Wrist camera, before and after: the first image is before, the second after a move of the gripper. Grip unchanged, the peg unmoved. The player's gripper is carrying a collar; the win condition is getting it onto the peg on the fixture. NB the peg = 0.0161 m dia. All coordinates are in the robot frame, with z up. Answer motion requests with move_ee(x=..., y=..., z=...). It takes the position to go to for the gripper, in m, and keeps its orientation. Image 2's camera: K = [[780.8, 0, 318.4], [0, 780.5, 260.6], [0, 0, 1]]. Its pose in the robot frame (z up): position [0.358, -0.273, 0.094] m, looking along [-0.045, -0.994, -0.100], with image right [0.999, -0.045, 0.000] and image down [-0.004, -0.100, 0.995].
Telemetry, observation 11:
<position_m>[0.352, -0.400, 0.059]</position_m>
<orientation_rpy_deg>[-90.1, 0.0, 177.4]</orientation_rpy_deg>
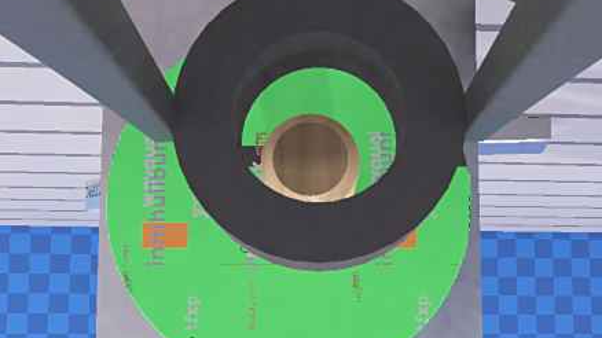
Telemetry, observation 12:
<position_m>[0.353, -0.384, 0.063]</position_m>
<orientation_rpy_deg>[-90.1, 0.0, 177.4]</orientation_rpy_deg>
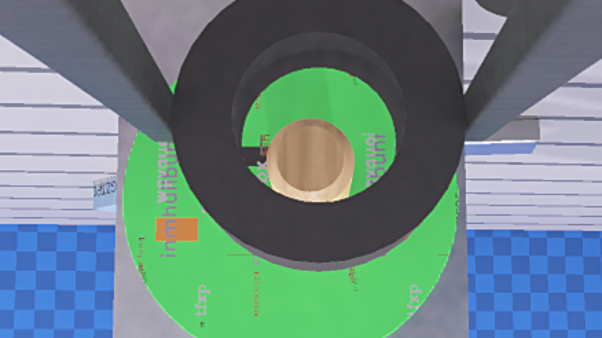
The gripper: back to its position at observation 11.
move_ee(x=0.352, y=-0.400, z=0.059)
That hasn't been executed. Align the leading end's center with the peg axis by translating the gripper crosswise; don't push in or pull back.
move_ee(x=0.351, y=-0.384, z=0.061)
